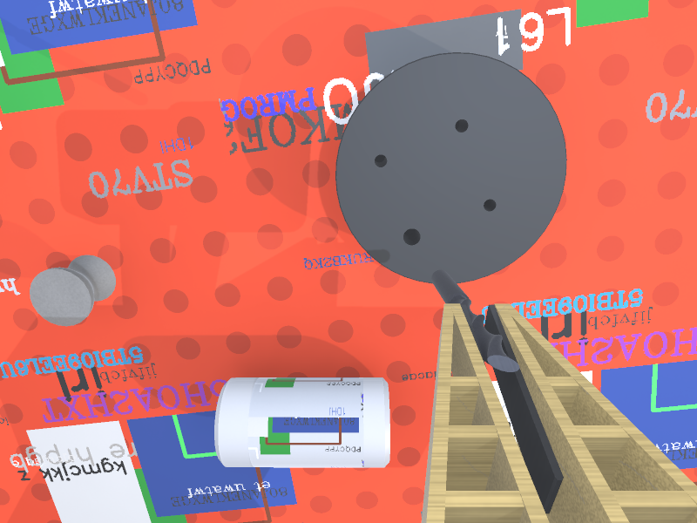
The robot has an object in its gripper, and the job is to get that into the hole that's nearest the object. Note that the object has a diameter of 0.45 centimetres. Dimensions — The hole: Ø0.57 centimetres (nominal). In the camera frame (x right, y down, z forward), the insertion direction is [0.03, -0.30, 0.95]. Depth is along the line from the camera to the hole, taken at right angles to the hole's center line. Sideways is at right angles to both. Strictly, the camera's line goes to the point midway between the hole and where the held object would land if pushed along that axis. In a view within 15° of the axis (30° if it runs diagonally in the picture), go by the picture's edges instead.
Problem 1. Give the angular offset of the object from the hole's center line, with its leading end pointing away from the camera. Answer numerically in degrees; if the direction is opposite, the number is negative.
+8
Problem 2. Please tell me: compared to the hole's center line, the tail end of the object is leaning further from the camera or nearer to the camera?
Nearer
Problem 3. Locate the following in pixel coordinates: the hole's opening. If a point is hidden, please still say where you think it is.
(411, 237)
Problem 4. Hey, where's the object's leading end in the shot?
(440, 278)
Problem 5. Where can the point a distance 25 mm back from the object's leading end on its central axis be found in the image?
(457, 302)
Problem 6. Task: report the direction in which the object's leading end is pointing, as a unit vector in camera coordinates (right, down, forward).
[0.04, -0.16, 0.99]
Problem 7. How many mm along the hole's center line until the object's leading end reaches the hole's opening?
42 mm
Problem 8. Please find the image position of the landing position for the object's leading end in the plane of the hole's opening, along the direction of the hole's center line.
(421, 236)
